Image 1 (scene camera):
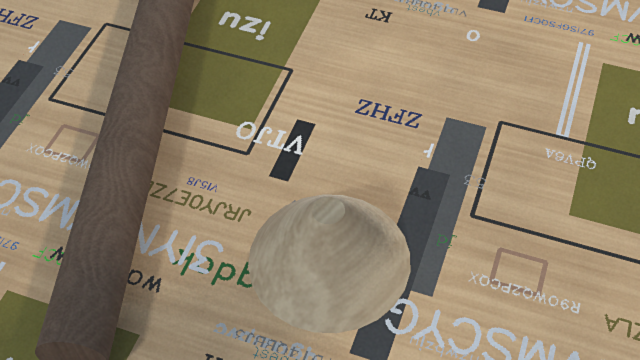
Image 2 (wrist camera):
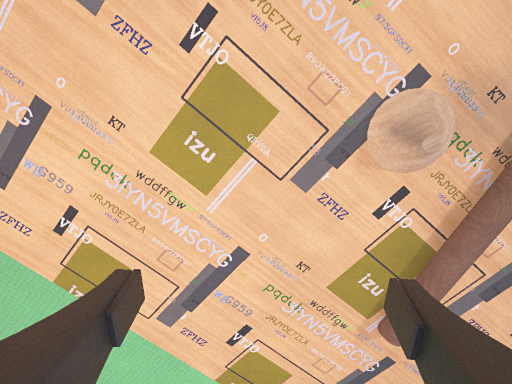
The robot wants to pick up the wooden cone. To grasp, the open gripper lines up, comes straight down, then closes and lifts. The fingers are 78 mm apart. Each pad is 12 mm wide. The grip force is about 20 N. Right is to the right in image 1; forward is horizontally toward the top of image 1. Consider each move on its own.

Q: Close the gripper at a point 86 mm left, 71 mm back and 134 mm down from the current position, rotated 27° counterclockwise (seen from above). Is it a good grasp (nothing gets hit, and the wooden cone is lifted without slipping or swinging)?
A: No

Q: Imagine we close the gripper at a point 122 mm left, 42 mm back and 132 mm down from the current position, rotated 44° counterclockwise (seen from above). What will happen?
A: The fingers miss it, and close on air.
